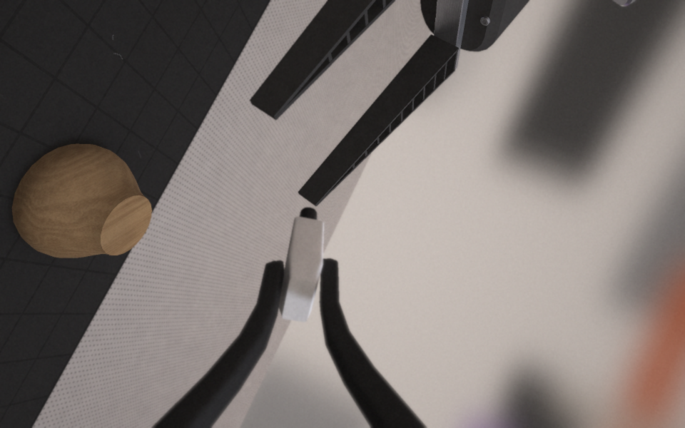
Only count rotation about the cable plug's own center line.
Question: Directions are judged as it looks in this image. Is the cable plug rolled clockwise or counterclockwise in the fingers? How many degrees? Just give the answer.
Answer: Clockwise, 15°
